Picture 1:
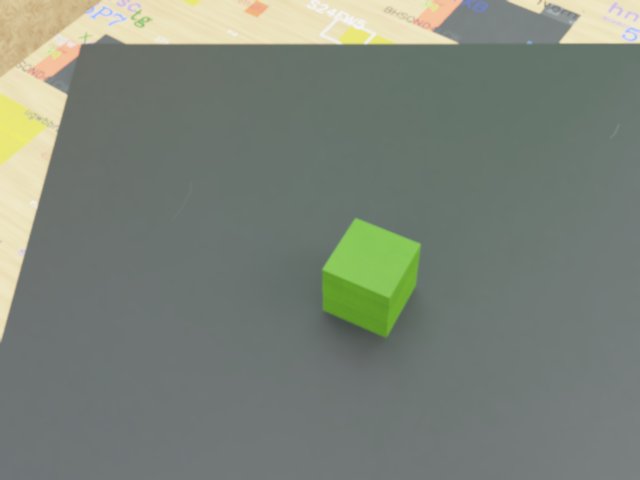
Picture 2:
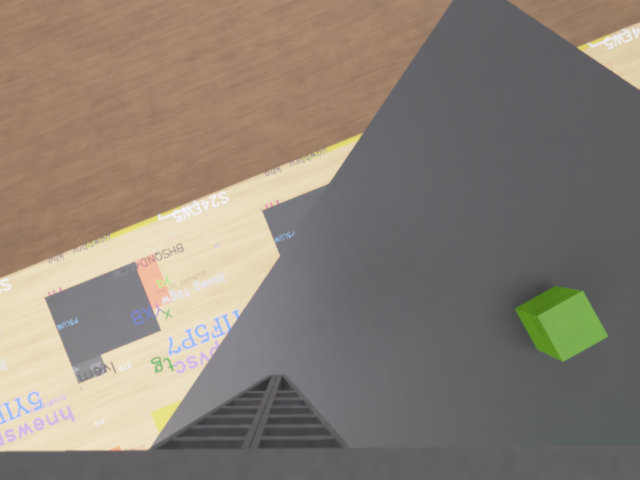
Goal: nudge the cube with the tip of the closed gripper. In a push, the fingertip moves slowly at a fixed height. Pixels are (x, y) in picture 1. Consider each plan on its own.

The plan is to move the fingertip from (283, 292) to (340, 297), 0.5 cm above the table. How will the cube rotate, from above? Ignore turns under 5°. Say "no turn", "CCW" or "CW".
CCW

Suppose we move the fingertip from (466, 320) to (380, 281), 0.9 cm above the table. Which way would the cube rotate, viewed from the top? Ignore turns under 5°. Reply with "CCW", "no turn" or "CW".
CCW

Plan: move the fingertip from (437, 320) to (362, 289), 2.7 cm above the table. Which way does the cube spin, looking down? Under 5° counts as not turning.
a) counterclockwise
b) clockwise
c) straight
b

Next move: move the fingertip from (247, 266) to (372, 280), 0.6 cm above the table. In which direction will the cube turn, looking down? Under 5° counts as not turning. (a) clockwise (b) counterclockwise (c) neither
a

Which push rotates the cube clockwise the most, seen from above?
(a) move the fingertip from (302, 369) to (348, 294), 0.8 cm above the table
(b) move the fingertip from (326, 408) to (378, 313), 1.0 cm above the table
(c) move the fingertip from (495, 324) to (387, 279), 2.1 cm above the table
(a)
